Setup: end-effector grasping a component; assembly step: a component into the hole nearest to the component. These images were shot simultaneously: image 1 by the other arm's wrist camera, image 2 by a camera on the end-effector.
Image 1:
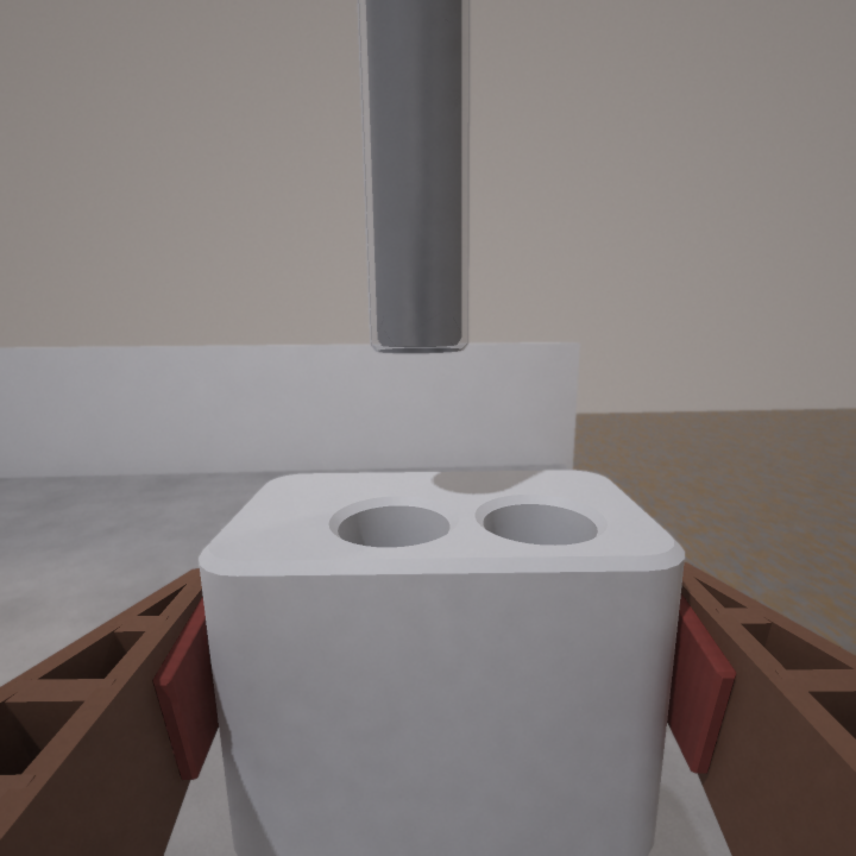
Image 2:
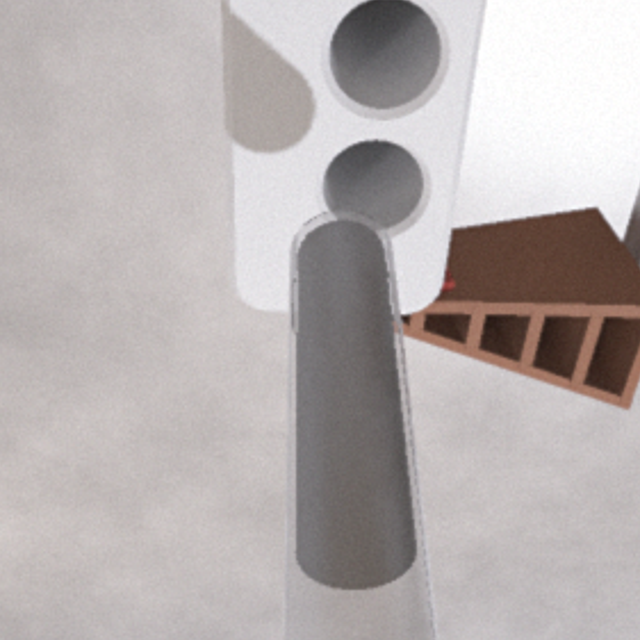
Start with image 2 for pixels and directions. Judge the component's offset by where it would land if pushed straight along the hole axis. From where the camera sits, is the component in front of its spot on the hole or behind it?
in front
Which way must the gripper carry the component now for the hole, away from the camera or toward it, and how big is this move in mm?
Away from the camera, 5.0 mm.
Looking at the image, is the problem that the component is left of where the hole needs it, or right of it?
It's left of it.
